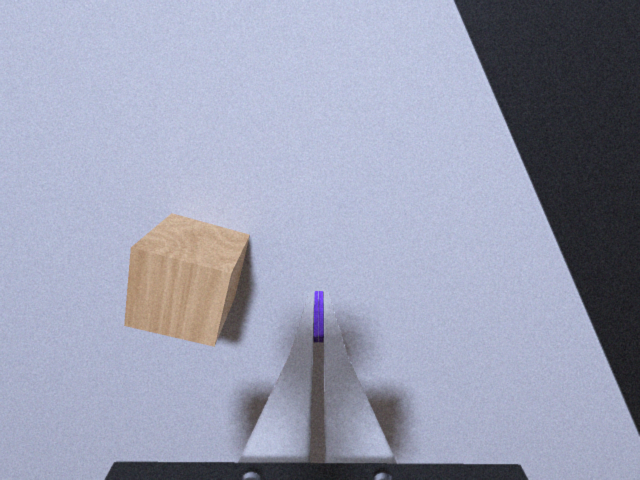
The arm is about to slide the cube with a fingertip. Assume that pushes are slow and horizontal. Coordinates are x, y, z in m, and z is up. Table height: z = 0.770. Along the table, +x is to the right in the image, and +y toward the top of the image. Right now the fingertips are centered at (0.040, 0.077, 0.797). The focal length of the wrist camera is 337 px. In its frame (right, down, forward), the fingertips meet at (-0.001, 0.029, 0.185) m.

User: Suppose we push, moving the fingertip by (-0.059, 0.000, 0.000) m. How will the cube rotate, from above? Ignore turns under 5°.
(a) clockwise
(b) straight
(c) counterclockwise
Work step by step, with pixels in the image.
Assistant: The push goes from (318, 293) to (210, 293).
In the image, it goes mostly left.
The center of mass is at (192, 276). Projected to the push's height, it's at (189, 280).
The push's line passes below the center of mass.
Pushing left, below the center of mass, turns it clockwise.
Answer: a

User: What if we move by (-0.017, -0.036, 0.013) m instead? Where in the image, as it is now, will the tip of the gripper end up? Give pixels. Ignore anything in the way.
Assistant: (288, 361)
